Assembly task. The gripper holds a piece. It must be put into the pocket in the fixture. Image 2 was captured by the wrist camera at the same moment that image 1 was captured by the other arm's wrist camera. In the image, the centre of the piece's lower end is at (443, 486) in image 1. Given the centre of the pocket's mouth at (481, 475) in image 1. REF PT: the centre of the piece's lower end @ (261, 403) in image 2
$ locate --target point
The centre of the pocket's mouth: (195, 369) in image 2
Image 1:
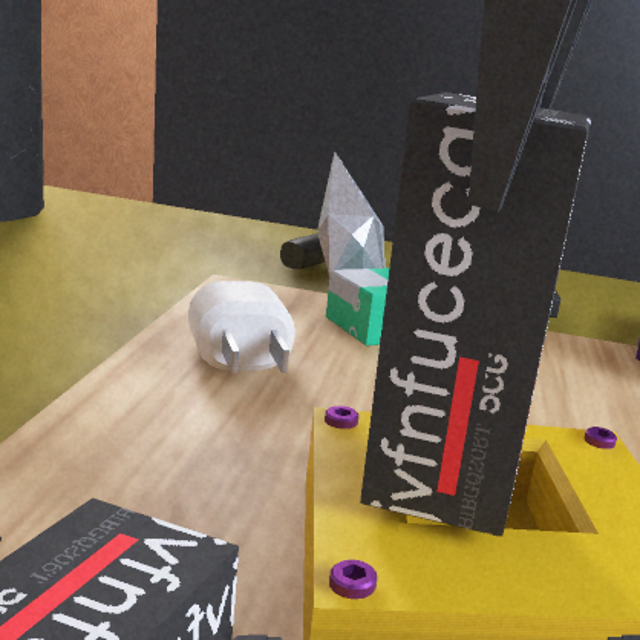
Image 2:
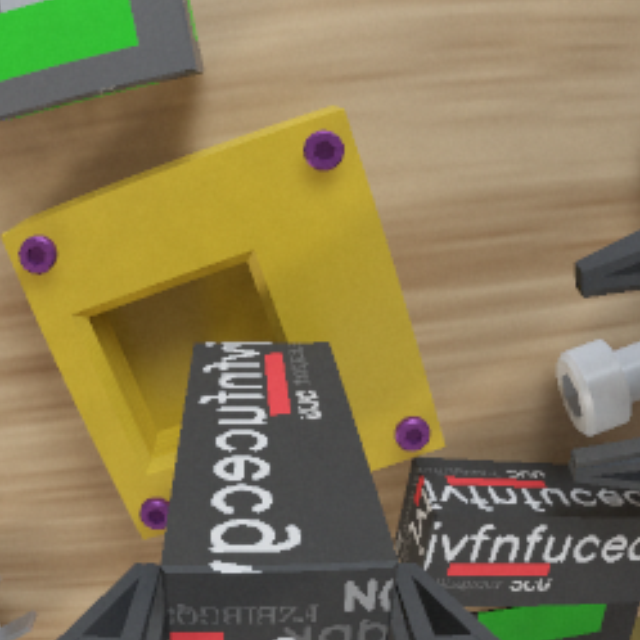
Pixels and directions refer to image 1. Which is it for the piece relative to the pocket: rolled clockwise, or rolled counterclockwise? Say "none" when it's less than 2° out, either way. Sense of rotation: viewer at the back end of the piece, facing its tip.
Clockwise
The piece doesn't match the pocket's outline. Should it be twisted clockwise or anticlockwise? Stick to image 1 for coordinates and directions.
anticlockwise
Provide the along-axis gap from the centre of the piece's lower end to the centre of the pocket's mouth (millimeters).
2.6 mm
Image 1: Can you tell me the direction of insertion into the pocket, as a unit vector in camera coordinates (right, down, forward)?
[-0.15, 0.91, 0.38]
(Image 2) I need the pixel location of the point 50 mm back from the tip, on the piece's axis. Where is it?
(274, 580)
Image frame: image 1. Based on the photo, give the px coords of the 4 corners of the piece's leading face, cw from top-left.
(396, 444), (514, 470), (499, 536), (363, 504)
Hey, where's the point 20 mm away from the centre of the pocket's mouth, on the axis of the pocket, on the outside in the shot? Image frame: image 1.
(501, 377)
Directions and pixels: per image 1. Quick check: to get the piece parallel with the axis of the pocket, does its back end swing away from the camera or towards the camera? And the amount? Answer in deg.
Away, 1°
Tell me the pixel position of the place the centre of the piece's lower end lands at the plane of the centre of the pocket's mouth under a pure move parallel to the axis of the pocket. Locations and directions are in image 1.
(441, 499)
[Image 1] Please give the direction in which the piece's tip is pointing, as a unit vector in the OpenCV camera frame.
[-0.14, 0.91, 0.39]
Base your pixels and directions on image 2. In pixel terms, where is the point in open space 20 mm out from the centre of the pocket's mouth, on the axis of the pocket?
(187, 418)
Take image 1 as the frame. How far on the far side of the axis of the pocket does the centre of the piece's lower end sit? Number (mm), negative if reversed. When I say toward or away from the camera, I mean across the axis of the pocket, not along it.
-11.4
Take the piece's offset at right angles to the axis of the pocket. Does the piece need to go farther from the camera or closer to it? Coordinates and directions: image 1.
Farther from the camera, by 11.4 mm.
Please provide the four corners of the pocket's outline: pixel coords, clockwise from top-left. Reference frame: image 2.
(85, 321), (247, 263), (302, 416), (150, 464)
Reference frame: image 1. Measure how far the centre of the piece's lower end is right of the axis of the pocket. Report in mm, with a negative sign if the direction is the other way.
-6.3
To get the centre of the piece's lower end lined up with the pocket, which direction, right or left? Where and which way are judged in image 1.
Right
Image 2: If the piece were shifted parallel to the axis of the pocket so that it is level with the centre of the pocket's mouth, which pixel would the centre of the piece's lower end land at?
(261, 397)
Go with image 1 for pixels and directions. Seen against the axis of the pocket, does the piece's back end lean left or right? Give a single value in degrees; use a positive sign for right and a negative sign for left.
-1
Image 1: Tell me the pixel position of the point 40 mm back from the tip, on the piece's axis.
(482, 261)
